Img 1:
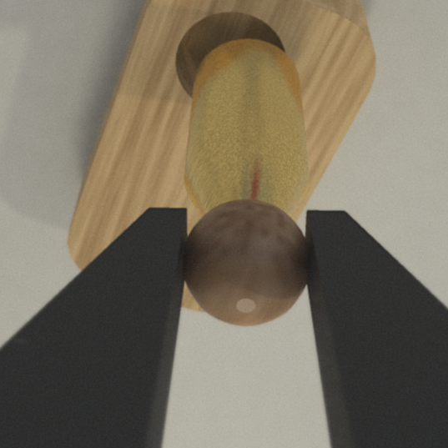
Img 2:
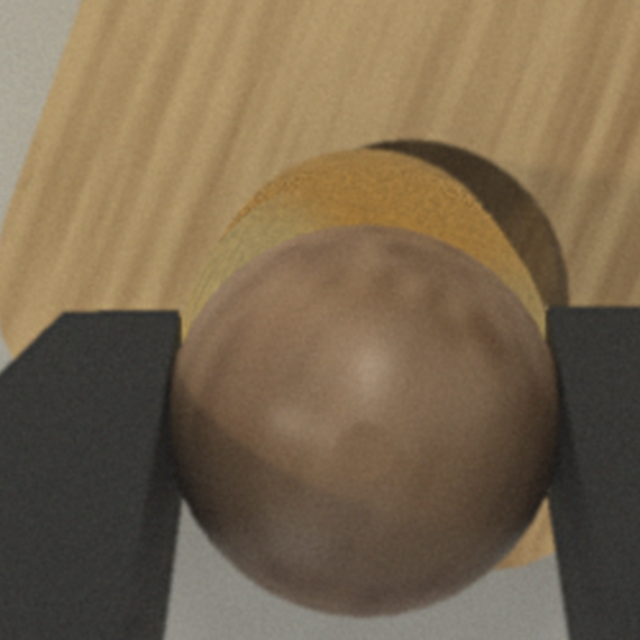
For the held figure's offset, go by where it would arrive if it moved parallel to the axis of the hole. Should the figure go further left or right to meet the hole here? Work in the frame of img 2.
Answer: right
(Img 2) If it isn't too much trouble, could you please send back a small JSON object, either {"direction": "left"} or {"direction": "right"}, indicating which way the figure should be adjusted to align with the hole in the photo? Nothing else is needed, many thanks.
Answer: {"direction": "right"}
